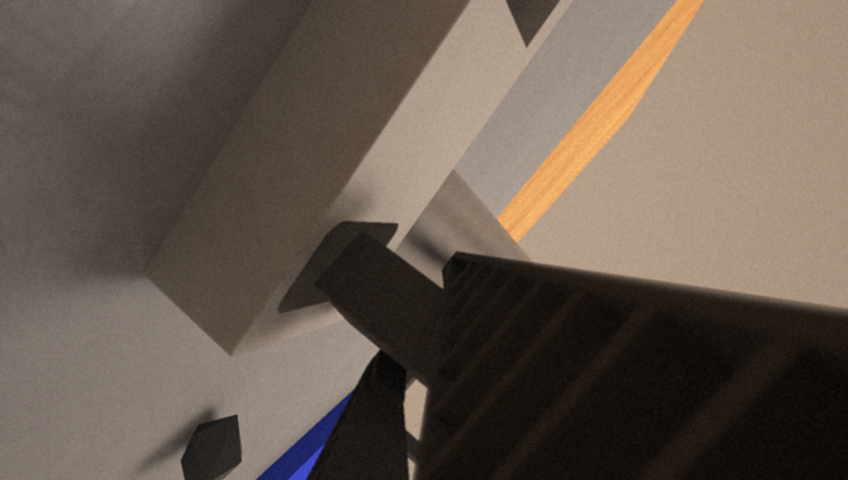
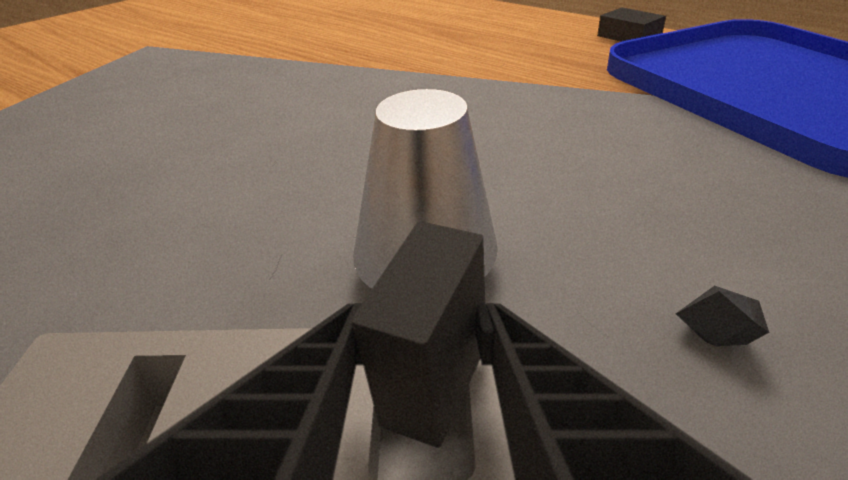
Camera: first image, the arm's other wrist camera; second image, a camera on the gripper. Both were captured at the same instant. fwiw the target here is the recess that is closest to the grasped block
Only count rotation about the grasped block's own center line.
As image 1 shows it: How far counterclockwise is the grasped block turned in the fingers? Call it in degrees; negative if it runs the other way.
-24
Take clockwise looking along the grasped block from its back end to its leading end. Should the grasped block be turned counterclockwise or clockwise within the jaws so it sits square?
Counterclockwise
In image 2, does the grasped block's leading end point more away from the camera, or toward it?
Away
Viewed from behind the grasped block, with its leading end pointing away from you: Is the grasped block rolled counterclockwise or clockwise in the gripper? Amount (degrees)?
24° clockwise
